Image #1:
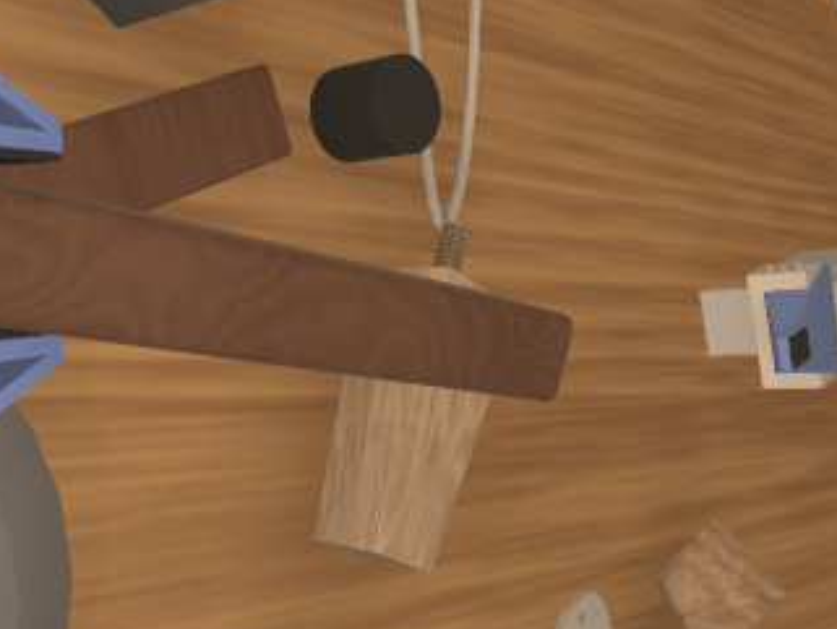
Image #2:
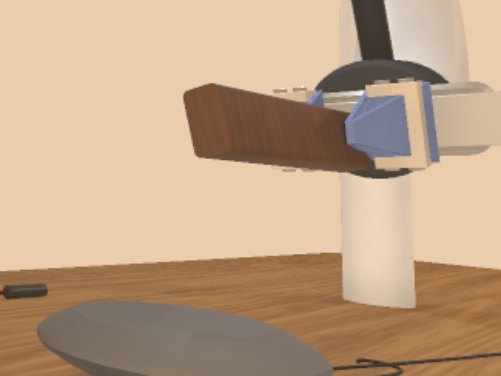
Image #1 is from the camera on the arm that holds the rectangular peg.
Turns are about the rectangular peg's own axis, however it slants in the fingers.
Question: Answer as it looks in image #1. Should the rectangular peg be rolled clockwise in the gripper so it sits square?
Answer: no
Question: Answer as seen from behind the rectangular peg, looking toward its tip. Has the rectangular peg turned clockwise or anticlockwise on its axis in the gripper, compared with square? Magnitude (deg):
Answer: 10 deg clockwise
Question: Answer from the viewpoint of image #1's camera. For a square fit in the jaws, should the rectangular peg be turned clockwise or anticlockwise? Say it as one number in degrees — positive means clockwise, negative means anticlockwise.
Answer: -10
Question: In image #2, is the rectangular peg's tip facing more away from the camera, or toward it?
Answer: toward
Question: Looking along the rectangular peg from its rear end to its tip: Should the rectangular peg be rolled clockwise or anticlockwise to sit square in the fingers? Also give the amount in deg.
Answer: 10 deg anticlockwise
